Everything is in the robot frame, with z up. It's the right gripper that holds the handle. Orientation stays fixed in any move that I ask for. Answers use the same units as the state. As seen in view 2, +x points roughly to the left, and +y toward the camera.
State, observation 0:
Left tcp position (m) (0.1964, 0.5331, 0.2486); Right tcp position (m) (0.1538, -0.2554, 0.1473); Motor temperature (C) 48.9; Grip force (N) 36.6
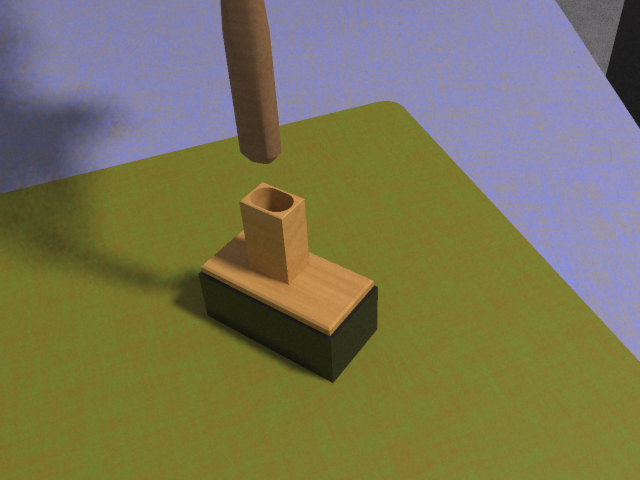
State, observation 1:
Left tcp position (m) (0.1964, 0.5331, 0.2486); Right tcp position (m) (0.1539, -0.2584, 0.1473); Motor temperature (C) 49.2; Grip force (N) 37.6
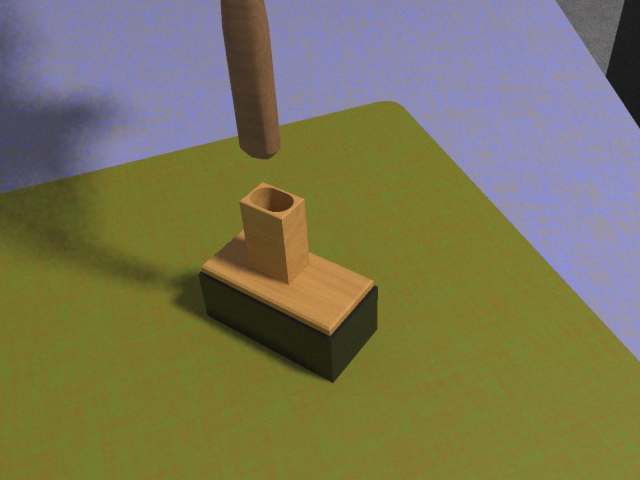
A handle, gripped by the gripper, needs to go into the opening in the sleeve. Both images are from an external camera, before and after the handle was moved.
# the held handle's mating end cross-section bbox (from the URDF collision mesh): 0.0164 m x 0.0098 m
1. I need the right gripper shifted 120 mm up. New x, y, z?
(0.1539, -0.2584, 0.2673)
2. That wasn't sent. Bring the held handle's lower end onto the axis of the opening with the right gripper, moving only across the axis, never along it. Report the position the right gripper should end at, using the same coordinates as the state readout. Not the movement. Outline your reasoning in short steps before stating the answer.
Now at (0.1539, -0.2584, 0.1473)
Move by (-0.0019, -0.0024, 0.0000)
x: 0.1539 - 0.0019 = 0.1520
y: -0.2584 - 0.0024 = -0.2608
z: 0.1473 + 0.0000 = 0.1473
=> (0.1520, -0.2608, 0.1473)
